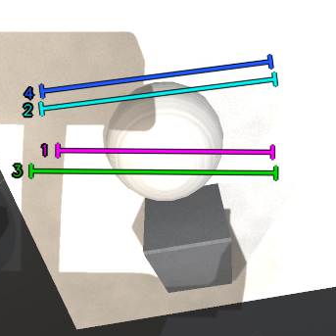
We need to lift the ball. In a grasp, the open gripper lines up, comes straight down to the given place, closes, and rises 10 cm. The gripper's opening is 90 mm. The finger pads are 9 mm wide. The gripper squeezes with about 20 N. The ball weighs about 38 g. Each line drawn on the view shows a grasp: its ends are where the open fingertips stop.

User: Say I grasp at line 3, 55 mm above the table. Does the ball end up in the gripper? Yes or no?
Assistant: No
